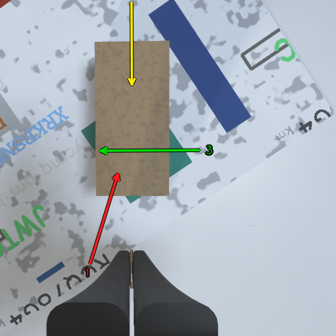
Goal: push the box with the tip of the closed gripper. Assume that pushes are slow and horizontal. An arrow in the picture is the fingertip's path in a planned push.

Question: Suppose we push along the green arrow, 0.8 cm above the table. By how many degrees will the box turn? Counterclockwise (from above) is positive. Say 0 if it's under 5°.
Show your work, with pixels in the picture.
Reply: The push goes from (199, 150) to (100, 150).
In the picture, it goes mostly left.
The center of mass is at (132, 123).
The push's line passes below the center of mass.
Pushing left, below the center of mass, turns it clockwise.
Answer: -54
